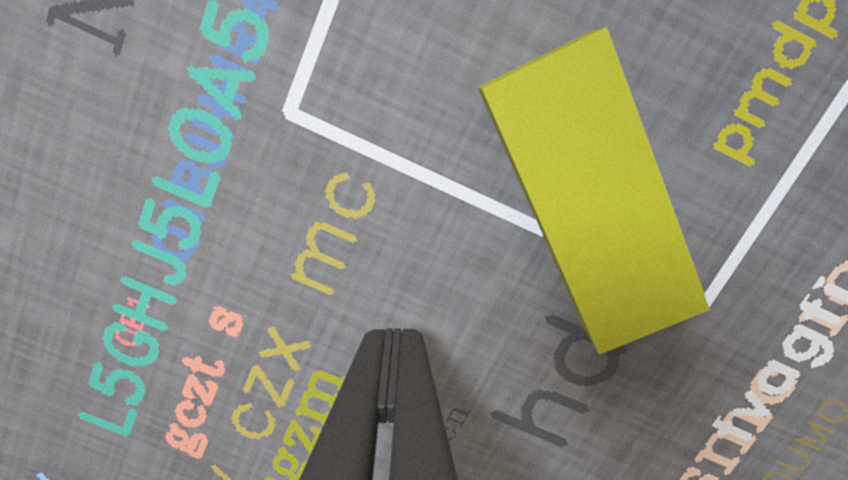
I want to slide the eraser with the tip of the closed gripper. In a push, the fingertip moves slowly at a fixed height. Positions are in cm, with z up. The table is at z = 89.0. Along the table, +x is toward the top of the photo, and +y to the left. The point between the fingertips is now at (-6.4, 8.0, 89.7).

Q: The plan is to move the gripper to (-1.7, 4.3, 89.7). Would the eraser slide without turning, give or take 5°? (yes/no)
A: no

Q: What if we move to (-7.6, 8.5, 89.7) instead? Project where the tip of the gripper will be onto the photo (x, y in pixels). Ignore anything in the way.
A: (375, 383)

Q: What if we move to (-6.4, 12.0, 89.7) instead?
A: (207, 333)
